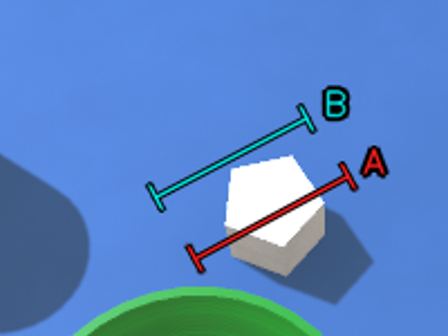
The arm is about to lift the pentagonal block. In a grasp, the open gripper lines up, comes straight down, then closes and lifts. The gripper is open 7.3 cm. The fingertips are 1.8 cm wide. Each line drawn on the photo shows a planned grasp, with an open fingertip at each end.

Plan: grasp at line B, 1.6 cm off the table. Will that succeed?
No
